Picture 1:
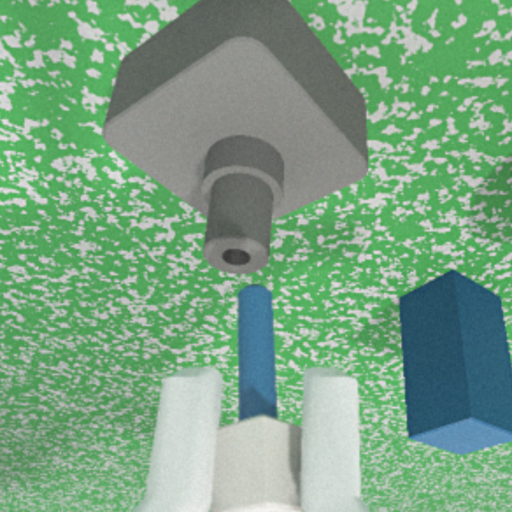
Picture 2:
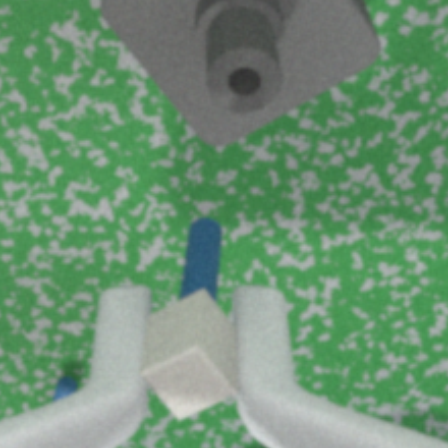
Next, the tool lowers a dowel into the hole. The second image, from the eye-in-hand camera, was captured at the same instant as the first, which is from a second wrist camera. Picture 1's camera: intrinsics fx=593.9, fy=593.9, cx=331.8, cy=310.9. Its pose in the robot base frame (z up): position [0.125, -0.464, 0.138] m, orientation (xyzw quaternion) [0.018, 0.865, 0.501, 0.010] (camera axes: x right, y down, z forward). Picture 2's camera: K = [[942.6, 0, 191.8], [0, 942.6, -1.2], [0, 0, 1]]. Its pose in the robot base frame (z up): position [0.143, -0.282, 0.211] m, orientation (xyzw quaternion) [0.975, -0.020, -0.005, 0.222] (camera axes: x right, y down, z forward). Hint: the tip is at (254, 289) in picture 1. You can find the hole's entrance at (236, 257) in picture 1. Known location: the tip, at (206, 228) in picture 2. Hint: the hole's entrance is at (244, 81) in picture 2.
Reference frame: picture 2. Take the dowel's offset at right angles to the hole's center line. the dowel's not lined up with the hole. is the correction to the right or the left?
to the right
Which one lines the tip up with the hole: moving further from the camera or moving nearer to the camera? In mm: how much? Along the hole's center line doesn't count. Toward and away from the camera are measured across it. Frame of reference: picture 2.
16.7 mm nearer
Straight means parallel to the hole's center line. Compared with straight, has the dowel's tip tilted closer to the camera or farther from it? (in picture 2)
Farther from the camera.
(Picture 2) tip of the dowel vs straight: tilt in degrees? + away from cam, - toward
+4°
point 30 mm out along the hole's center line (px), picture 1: (222, 397)
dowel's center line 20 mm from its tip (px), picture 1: (258, 410)
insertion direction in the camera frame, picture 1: [0.00, -0.87, 0.50]
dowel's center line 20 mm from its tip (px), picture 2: (196, 310)
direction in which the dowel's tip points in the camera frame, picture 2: [0.08, -0.38, 0.92]
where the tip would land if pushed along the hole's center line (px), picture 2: (204, 162)
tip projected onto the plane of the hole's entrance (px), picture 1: (261, 200)
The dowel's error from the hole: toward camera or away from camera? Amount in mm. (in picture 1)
Toward camera, 18.1 mm.
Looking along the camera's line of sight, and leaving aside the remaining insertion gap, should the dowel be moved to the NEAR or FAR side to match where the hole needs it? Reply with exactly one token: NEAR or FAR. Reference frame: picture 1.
FAR
